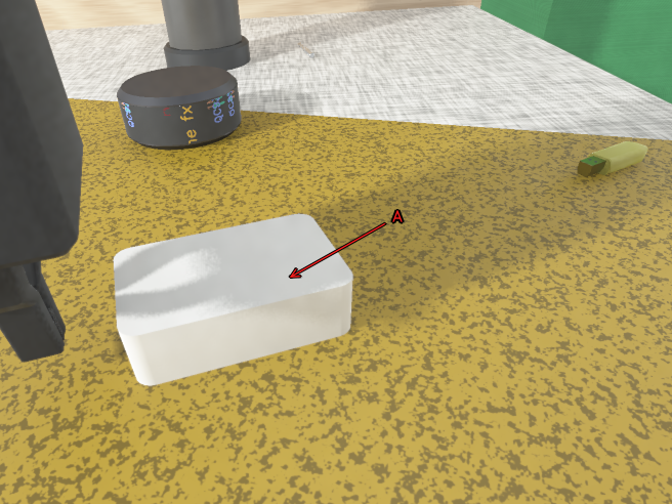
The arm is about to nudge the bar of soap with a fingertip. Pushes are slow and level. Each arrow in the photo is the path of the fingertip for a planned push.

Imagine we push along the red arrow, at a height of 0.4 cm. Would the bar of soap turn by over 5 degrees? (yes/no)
no
